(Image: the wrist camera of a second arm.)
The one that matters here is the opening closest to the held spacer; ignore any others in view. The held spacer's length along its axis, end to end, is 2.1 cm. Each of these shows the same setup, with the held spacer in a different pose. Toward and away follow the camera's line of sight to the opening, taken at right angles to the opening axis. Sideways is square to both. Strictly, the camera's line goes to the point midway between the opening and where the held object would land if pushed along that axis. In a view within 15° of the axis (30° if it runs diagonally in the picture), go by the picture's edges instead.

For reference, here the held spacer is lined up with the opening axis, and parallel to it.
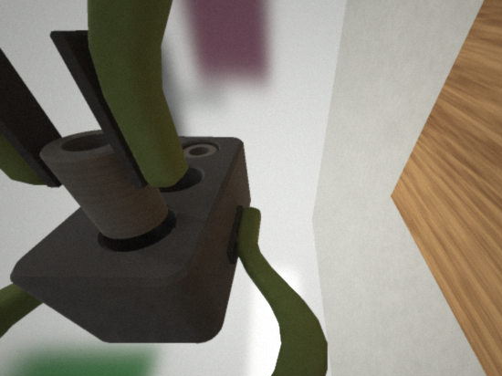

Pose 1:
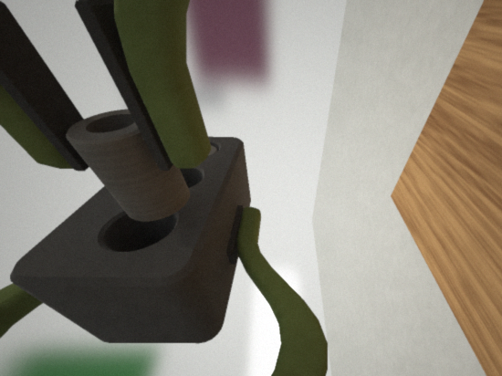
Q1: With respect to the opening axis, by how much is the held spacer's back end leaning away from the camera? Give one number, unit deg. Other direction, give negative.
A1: -2

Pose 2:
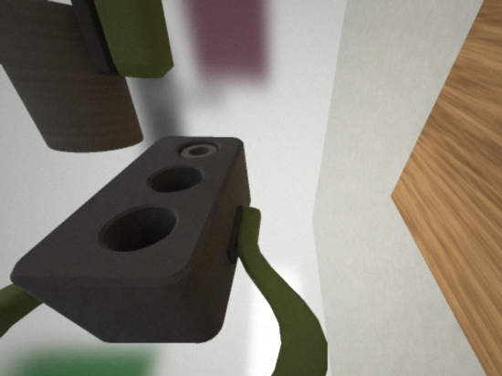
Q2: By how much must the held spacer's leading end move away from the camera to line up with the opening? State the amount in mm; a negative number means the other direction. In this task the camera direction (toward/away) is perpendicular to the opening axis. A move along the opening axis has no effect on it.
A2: -0.4
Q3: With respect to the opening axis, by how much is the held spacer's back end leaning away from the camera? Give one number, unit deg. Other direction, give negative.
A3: 2

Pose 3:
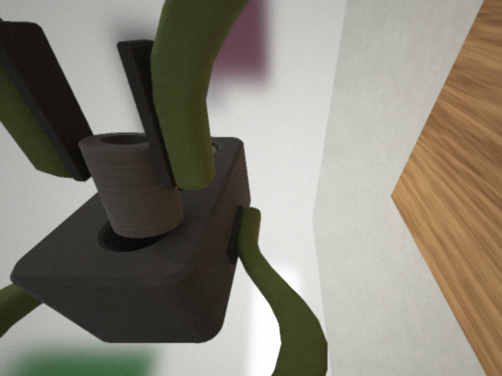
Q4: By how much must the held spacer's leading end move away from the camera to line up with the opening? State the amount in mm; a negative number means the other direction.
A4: 3.8
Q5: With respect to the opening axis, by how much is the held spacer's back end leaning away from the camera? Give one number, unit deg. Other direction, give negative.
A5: 4
